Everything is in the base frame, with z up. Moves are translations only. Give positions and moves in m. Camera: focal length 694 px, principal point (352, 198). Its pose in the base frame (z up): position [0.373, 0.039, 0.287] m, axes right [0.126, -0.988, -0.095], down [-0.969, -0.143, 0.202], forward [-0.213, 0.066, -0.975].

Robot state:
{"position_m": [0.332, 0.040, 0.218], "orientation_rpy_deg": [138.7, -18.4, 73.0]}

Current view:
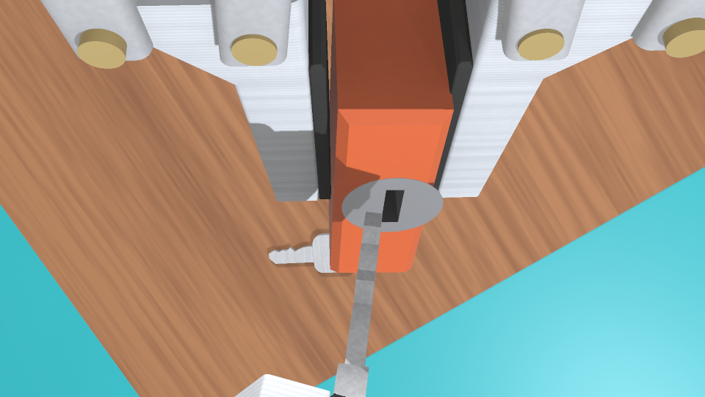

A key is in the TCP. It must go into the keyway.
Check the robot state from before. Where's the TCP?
[0.332, 0.040, 0.218]
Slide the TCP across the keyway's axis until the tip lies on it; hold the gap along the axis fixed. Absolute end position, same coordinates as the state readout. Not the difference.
[0.330, 0.037, 0.215]
